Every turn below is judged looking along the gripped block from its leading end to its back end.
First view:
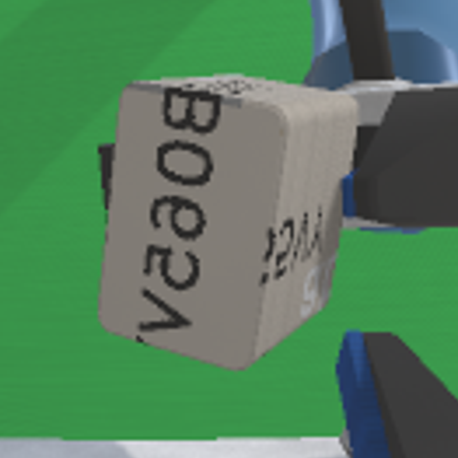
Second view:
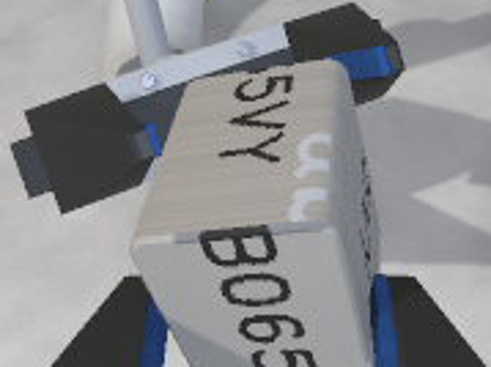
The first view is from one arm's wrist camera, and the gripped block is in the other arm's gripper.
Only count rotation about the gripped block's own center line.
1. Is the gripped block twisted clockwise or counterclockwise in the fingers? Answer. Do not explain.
clockwise
